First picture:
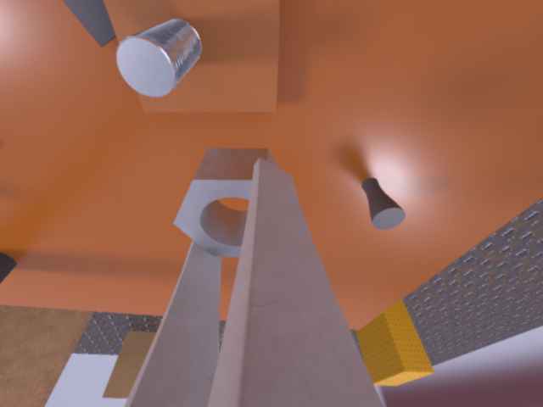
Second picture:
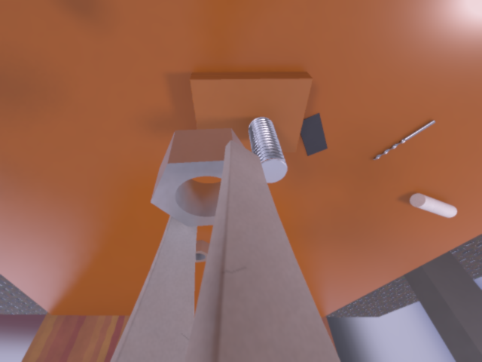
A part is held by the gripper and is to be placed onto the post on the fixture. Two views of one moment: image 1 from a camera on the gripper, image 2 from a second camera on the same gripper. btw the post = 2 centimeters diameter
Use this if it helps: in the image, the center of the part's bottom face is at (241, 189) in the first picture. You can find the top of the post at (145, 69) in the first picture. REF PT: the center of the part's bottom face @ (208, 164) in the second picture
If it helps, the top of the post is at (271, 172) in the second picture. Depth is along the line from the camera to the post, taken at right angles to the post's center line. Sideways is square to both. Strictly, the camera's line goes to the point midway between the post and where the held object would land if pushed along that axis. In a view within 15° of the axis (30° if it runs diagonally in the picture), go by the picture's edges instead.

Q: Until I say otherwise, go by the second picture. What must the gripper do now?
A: Swing the part's tail end 2° left, pivoting on its leading end. Shift the part 29.2 mm right and 34.2 mm farther from the camera. Then guide it straight on.
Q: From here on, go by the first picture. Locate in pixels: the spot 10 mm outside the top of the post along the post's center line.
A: (134, 77)
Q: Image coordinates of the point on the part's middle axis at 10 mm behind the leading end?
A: (238, 208)
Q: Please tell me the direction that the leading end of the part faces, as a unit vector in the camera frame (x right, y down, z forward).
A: [0.01, -0.66, 0.75]
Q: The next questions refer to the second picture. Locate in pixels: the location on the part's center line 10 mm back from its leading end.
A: (207, 183)
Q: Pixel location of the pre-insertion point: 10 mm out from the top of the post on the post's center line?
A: (274, 183)
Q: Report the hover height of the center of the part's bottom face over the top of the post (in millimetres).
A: 28.9
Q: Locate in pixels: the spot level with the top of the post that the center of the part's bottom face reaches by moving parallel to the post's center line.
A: (211, 127)
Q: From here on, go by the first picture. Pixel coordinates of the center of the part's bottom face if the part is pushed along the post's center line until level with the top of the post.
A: (245, 147)
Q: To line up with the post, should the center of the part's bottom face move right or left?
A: left
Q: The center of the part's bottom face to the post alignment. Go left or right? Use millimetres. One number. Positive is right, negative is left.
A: -44.3
